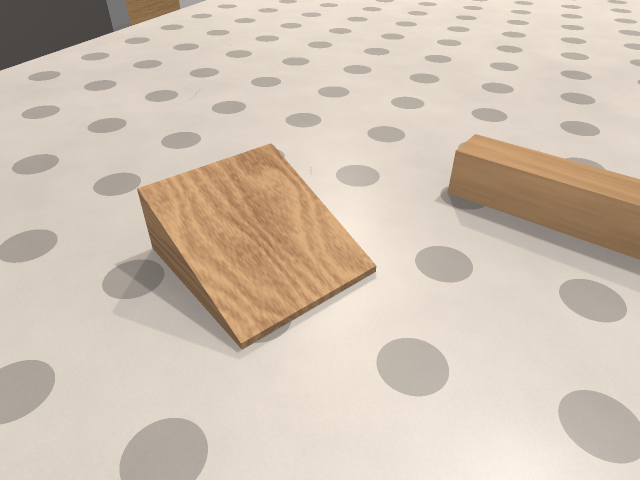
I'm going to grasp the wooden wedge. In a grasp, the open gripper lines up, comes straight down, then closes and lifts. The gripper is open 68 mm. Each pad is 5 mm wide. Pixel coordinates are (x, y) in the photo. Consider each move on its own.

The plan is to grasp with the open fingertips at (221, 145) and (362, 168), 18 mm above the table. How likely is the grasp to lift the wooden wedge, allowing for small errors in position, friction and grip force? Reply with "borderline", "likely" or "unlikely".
unlikely

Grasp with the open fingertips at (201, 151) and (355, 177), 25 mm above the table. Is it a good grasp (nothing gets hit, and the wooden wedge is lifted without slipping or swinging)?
No

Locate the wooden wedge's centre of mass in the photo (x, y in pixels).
(246, 229)
